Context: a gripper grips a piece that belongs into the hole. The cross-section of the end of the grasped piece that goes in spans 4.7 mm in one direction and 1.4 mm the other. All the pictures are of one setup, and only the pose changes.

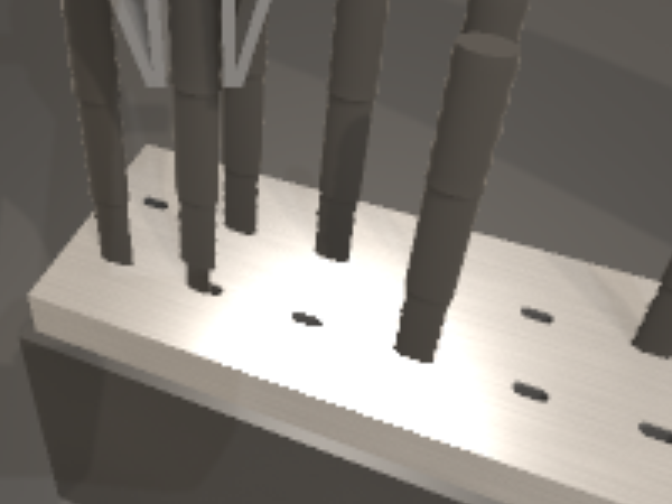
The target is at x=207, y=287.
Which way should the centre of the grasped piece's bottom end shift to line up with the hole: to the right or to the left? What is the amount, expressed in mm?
right, 1.9 mm
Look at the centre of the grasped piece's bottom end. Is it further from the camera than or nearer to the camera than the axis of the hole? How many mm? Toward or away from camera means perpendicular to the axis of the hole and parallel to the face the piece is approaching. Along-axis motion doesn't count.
nearer, 0.4 mm
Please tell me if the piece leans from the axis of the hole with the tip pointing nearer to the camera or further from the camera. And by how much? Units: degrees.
0°
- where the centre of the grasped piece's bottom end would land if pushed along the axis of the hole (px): x=197, y=289
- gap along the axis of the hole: 0.2 mm

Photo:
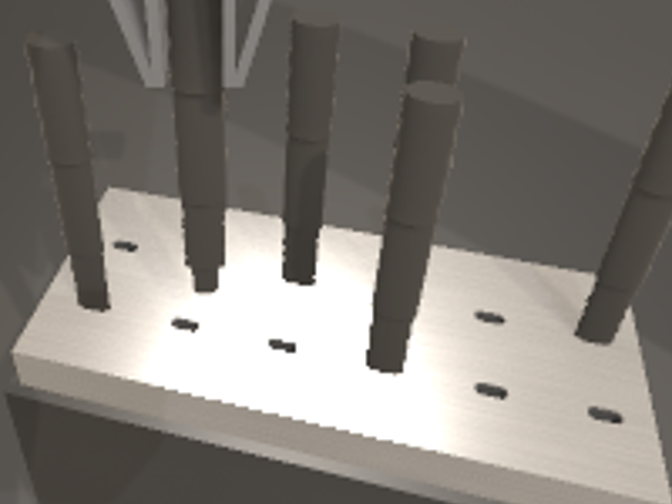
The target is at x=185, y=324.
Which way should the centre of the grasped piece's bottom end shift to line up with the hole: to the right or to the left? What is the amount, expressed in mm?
left, 4.2 mm
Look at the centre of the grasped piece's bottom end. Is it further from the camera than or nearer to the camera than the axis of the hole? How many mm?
nearer, 1.7 mm
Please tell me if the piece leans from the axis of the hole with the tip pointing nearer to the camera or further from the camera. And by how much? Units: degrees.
0°
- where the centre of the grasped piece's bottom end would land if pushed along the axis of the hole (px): x=207, y=330
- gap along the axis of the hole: 11.5 mm

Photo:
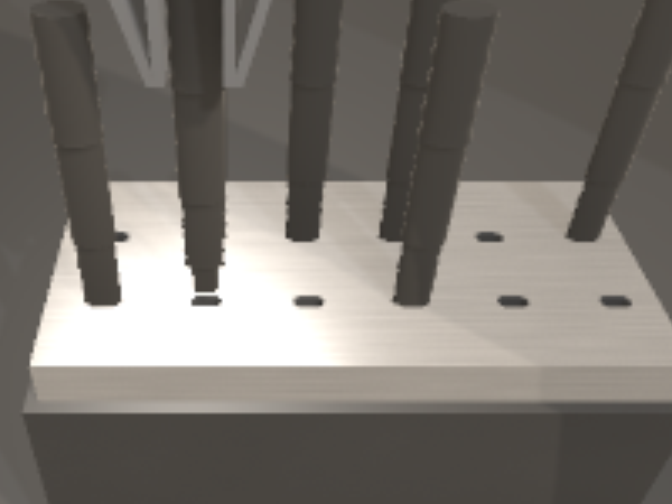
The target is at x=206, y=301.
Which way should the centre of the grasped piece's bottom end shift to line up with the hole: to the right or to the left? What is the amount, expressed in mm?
0.0 mm
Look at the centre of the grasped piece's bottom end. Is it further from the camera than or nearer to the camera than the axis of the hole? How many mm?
0.0 mm
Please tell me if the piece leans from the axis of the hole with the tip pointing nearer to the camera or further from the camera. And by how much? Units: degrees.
0°
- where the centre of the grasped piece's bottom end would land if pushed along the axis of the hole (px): x=206, y=301
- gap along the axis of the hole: 3.0 mm

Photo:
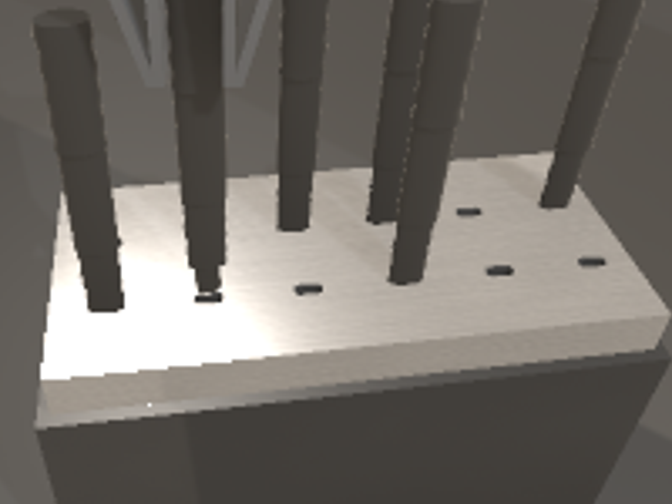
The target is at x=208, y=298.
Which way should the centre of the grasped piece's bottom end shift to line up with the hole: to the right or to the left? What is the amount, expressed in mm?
0.0 mm
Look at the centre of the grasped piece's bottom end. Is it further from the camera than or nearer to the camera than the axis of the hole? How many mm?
nearer, 1.3 mm
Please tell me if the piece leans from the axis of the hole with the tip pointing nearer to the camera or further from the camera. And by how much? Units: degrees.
0°
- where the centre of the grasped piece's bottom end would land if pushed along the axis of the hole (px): x=209, y=304
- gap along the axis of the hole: 4.0 mm

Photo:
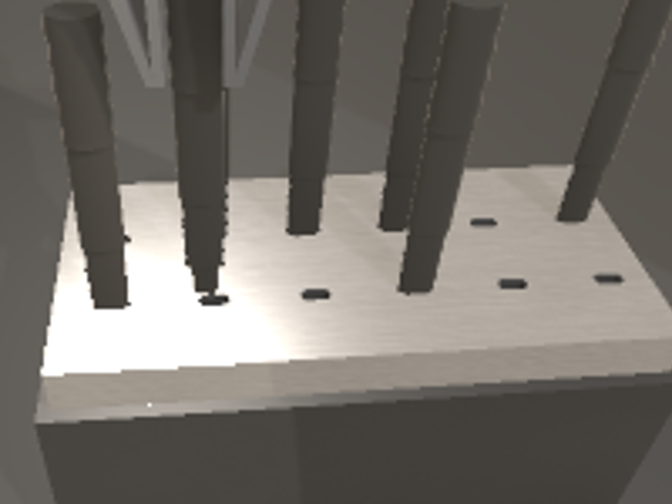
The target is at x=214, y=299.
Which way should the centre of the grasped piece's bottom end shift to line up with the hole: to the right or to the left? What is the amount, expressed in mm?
right, 1.6 mm
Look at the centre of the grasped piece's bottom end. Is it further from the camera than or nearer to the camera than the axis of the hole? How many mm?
nearer, 0.2 mm
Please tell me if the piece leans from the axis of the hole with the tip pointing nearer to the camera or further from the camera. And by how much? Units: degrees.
0°
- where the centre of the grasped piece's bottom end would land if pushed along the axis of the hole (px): x=206, y=300
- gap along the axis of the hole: 2.8 mm

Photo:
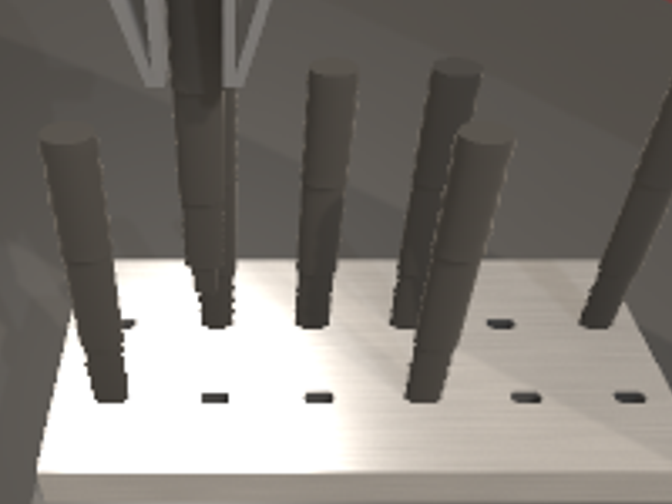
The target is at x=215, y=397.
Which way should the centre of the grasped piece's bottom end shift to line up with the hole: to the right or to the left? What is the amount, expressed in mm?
right, 1.0 mm
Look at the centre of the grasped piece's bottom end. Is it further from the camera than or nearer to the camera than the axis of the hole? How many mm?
further, 11.7 mm
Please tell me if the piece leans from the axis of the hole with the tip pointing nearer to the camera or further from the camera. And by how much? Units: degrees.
0°
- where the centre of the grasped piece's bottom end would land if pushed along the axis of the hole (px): x=207, y=344
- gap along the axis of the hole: 16.0 mm
